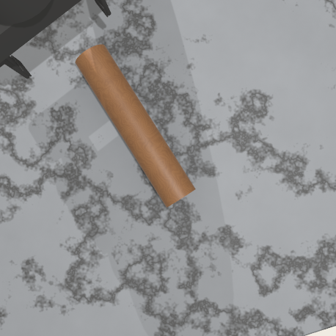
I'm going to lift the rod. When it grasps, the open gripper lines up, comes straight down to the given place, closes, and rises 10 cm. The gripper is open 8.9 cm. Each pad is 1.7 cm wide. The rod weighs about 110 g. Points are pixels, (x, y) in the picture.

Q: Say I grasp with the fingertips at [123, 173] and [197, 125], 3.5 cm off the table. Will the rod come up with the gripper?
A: No.
